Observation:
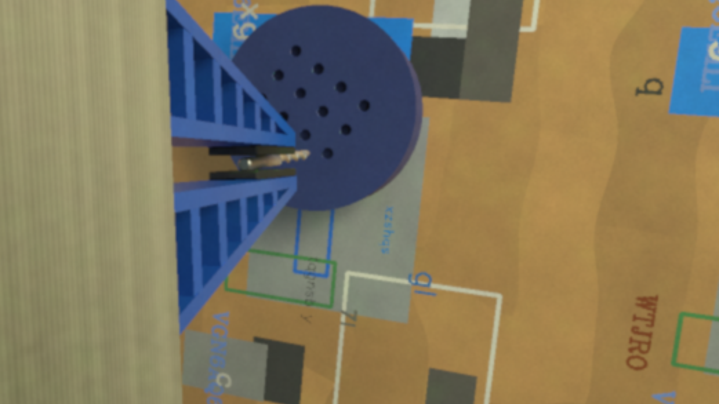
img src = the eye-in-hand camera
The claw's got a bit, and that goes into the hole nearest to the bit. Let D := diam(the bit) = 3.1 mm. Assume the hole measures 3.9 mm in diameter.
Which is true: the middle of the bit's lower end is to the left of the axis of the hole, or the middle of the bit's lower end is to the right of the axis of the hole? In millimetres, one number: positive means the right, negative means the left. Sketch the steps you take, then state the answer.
Leading end at (305, 154), hole at (327, 153)
Gap along the axis ≈ 23.5 mm
Pushed straight in, it lands at (325, 153)
Its miss has a component of 2.1 px to the left
Scale that way ≈ 2.79 px/mm
Offset = 2.1 / 2.79 = 0.8 mm
=> -0.8
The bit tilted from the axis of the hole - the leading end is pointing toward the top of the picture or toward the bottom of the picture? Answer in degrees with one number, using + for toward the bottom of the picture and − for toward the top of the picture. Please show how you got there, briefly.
Leading end at (305, 154)
50 mm back along its center line: (244, 164)
If it were straight, that would be at (241, 158)
The difference has a component of 5.7 px toward the bottom of the picture
At about 4.42 px/mm, that's 5.7 / 4.42 = 1.3 mm
Its back end leans asin(1.3 / 50) = 1° that way, so its leading end points toward the top of the picture
=> -1
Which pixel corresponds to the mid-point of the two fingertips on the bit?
(274, 161)
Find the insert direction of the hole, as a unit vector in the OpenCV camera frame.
[0.28, -0.09, 0.96]
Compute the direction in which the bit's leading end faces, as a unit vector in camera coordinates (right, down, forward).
[0.26, -0.12, 0.96]
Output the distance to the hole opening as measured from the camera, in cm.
20.4 cm
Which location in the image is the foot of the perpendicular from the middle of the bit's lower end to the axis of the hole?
(307, 154)
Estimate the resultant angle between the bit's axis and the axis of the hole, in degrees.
2
